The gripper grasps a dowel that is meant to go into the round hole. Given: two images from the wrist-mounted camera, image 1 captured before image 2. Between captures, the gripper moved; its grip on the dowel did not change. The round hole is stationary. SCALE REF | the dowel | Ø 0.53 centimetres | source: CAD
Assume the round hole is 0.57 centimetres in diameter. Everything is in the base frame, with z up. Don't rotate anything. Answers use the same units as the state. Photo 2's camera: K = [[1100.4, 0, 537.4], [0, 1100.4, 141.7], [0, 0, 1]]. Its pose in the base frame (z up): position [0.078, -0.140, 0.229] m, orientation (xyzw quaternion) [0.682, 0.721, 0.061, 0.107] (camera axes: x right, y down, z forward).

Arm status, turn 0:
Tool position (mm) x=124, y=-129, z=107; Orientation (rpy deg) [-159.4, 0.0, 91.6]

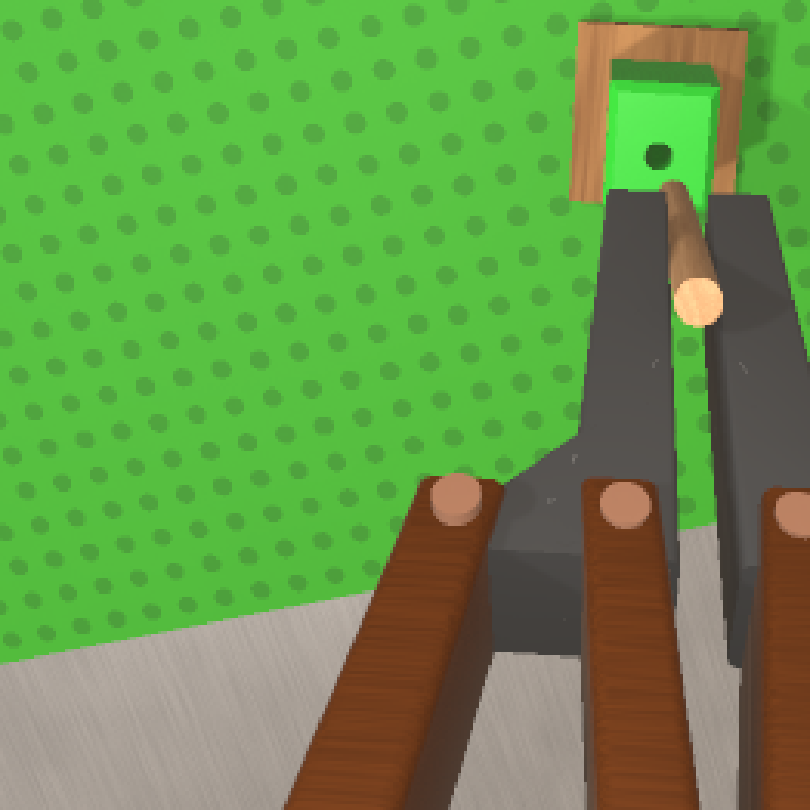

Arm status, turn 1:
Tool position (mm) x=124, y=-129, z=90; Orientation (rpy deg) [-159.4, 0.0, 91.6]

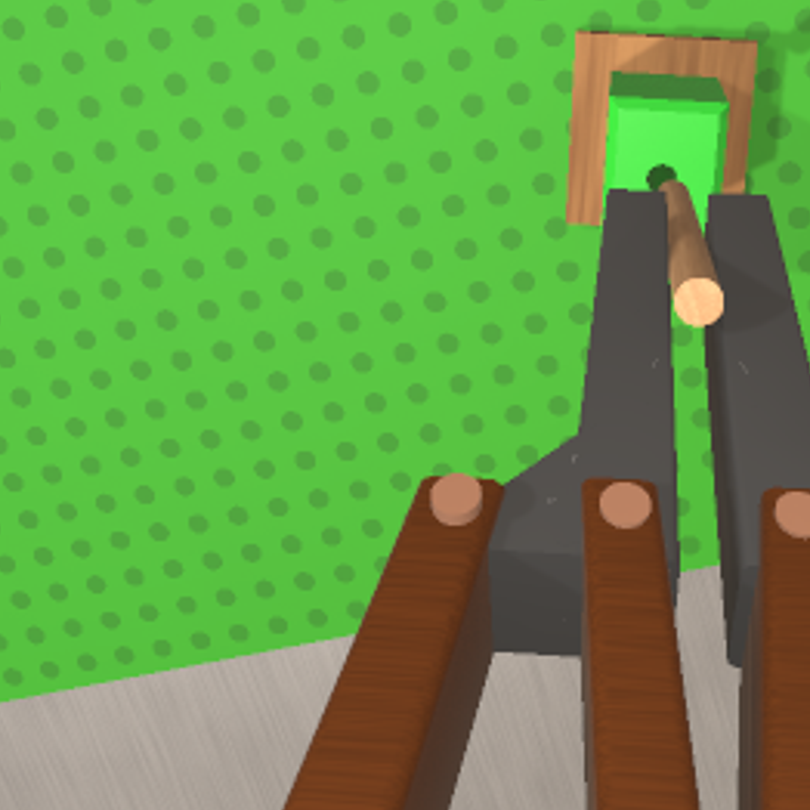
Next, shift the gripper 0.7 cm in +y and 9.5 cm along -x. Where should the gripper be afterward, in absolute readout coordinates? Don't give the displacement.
x=29, y=-122, z=90
